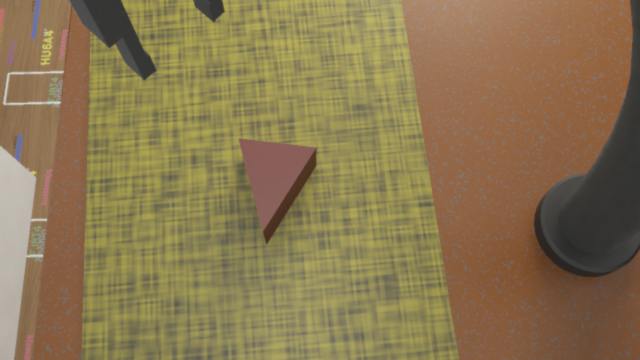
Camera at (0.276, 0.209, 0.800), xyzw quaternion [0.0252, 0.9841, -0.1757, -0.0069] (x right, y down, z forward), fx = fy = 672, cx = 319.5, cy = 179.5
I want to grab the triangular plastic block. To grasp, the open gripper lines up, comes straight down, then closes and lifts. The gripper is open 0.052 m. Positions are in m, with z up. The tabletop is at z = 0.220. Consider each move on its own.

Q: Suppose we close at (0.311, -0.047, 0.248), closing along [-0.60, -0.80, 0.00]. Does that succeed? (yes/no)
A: no

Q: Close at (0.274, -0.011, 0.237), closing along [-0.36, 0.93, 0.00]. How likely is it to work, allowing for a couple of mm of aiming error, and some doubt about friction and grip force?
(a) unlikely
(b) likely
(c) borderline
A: c
